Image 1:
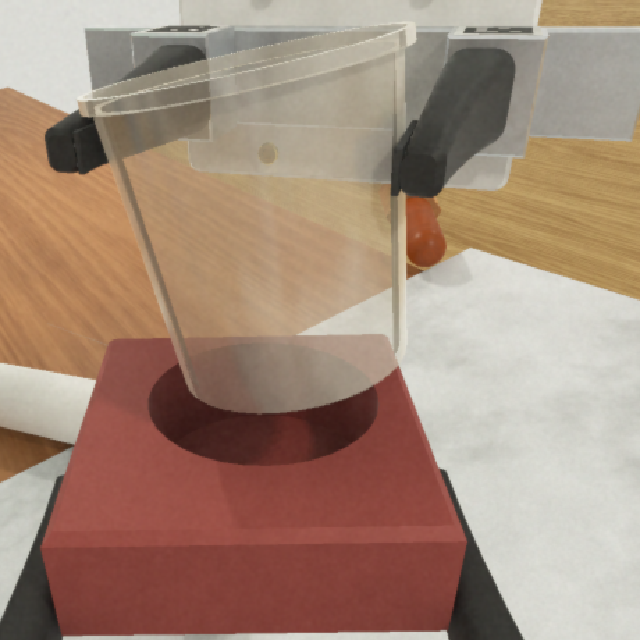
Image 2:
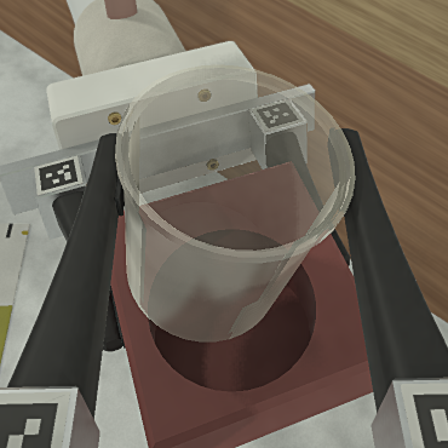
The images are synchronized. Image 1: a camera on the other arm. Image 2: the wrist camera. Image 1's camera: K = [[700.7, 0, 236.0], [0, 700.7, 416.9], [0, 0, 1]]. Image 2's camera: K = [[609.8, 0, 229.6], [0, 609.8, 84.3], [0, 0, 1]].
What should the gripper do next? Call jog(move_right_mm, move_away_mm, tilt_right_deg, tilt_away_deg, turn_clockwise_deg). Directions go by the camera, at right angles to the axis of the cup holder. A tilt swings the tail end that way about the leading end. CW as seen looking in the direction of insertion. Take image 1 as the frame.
jog(-5.5, 5.8, 10, -3, 0)
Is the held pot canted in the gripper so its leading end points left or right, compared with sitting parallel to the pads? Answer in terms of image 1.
right
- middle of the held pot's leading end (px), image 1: (293, 355)
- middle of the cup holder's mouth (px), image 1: (262, 395)
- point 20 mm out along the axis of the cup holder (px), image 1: (262, 297)
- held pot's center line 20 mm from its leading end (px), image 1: (273, 243)
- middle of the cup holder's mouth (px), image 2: (231, 302)
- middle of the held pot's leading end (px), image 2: (203, 265)
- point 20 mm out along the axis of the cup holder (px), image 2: (231, 263)
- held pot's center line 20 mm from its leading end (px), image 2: (216, 221)
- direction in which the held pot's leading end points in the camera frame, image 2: [-0.18, 0.70, 0.69]
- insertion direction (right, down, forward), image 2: [0.01, 0.71, 0.70]
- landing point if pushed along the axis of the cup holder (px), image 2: (205, 288)
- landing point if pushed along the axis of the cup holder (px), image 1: (292, 413)
